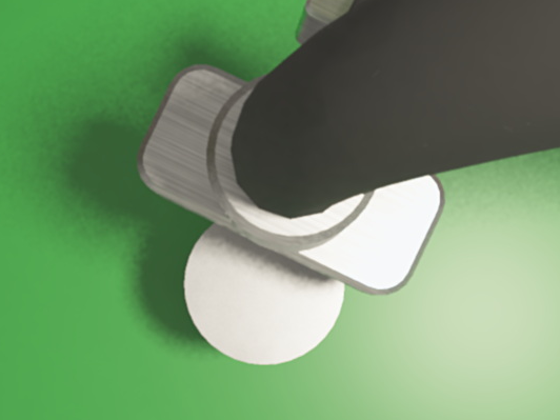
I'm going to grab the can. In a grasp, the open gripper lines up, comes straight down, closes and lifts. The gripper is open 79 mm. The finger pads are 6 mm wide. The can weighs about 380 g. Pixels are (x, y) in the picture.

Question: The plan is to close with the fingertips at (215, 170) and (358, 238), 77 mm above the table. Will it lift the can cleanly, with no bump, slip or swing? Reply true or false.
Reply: false
